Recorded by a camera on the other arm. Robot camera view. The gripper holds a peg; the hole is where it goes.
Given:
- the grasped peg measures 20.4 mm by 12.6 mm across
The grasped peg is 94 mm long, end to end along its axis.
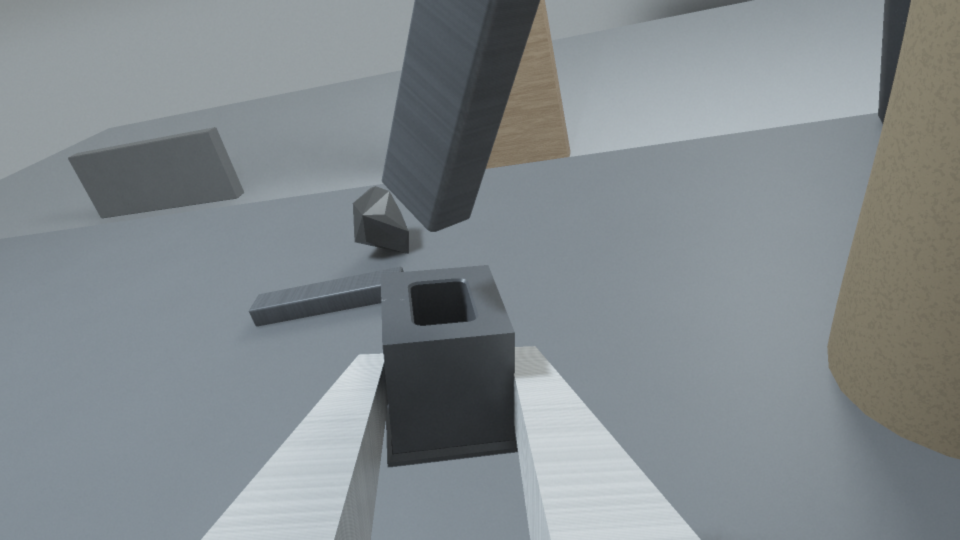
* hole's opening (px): (441, 300)
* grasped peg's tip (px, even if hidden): (425, 200)
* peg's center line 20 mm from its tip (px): (442, 130)
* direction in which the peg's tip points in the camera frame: [-0.25, 0.68, 0.70]
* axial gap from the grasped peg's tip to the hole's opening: 22.4 mm
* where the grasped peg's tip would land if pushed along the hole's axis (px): (430, 286)
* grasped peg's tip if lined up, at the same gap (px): (436, 211)

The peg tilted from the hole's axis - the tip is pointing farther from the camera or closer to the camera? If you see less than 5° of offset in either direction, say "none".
farther

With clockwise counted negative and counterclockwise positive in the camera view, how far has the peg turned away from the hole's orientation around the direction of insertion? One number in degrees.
+35°

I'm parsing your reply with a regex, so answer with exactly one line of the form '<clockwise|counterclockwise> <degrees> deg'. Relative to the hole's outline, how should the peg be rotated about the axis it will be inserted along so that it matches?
clockwise 35 deg

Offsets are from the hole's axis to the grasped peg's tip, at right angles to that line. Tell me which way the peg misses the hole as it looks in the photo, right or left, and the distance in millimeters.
Left, 2.5 millimeters

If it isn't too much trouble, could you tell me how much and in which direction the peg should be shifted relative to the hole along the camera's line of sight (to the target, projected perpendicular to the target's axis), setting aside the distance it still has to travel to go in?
7.9 mm toward the camera

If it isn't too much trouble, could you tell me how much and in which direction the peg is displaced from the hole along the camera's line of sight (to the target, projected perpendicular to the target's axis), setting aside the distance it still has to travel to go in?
7.9 mm away from the camera
